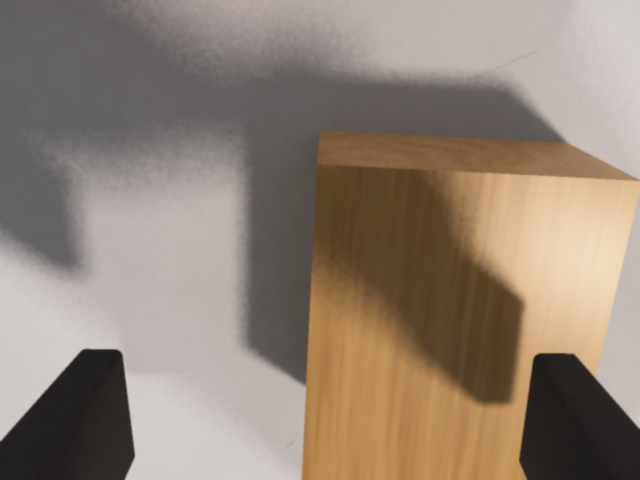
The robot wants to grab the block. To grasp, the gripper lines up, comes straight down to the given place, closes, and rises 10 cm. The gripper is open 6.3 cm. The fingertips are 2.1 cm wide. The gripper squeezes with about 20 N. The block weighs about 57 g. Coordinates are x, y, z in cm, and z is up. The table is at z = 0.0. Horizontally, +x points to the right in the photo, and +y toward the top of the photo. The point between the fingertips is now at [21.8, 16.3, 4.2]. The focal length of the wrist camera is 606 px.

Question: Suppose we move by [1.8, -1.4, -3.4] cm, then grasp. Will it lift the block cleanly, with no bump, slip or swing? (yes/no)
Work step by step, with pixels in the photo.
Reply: Open fingertips: [265, 369] and [552, 372]
Their height above the table: 0.7 cm
Way in: clear.
The fingers overlap it by 2.3 cm from their tips.
Width at the pads: 5.1 cm
Once gripped, the pads press on it head-on.
Weight: about 57 g
Center of mass: [439, 305], 2.3 cm horizontally from the middle of where it's gripped
The pads can hold that.
Answer: yes
